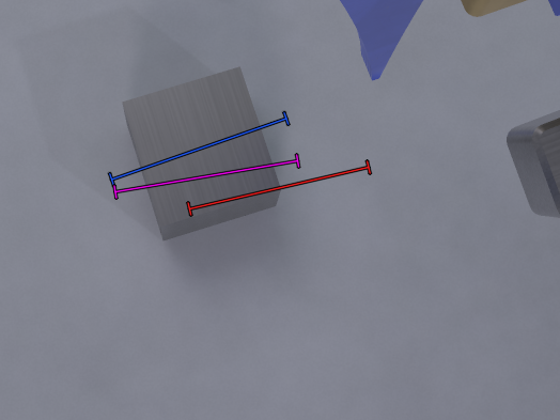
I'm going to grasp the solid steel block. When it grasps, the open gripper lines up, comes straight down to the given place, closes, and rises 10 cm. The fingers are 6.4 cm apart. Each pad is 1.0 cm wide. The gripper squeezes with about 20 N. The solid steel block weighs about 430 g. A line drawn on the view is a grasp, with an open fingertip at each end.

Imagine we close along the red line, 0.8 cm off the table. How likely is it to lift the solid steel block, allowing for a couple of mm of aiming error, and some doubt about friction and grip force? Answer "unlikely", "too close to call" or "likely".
unlikely
